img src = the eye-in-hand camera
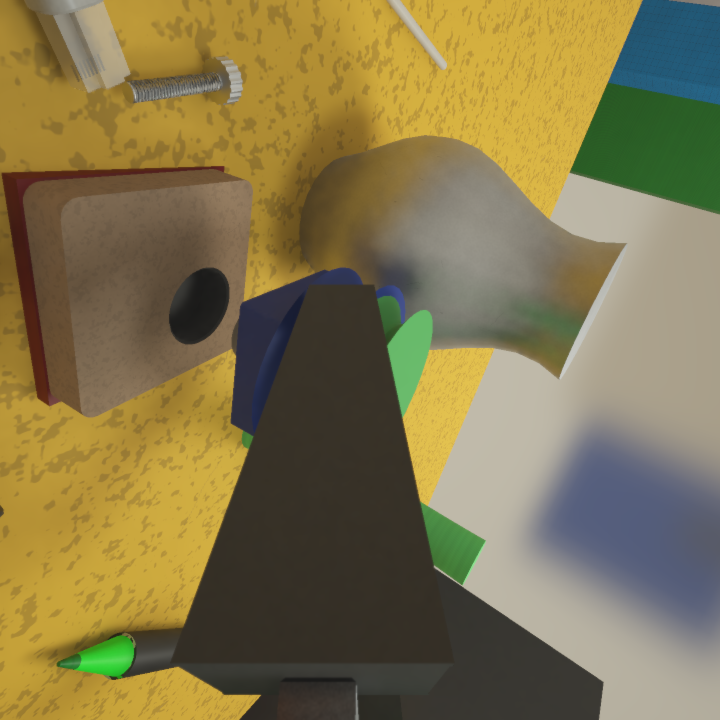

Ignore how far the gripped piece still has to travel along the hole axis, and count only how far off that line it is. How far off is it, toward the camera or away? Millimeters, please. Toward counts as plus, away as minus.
-2.3 mm
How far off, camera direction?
2.3 mm too far from the camera.
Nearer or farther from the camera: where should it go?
nearer
